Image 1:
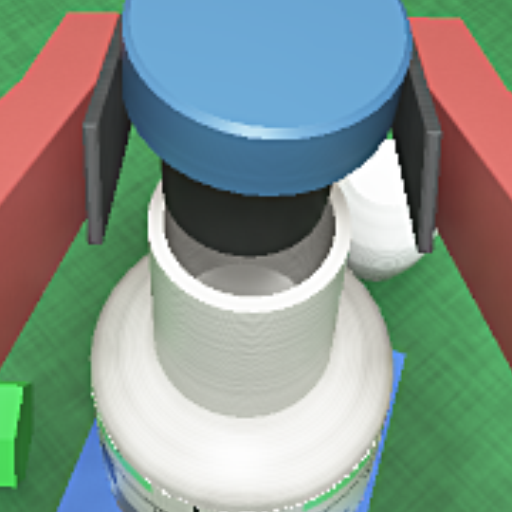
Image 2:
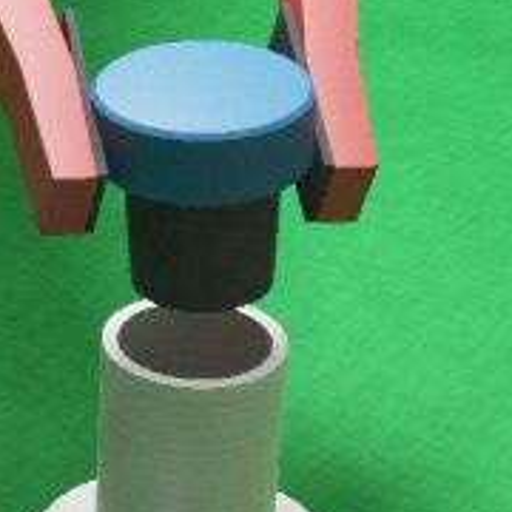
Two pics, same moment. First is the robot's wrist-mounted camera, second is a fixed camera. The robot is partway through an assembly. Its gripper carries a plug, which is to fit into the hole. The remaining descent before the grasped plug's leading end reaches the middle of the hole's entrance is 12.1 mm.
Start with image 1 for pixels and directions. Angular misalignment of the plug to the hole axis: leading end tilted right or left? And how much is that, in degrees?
Left, 3°
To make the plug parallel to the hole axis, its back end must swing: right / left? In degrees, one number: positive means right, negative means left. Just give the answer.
-3
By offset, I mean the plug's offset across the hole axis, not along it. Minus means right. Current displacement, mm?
1 mm
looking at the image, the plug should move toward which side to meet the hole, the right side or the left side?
the right side
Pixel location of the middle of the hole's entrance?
(249, 220)
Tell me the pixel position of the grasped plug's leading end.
(244, 185)
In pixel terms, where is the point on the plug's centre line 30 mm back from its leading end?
(262, 59)
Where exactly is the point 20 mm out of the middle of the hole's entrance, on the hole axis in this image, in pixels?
(253, 147)
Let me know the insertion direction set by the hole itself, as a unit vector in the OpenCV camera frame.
[0.00, 0.67, 0.74]
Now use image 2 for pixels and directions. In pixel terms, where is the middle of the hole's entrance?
(194, 340)
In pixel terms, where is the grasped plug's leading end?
(202, 276)
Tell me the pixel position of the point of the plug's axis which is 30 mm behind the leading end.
(202, 127)
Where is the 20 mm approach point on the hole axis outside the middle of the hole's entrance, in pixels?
(200, 242)
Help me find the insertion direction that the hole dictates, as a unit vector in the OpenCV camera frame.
[-0.03, 0.89, 0.45]
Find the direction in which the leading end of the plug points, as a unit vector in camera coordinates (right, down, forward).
[0.02, 0.88, 0.47]
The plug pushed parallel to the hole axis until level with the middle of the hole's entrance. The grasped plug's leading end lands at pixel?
(198, 335)
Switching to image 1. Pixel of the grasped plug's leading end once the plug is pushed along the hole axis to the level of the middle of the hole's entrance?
(242, 228)
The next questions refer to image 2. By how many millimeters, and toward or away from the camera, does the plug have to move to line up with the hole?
2 mm toward the camera.
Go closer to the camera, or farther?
Closer.
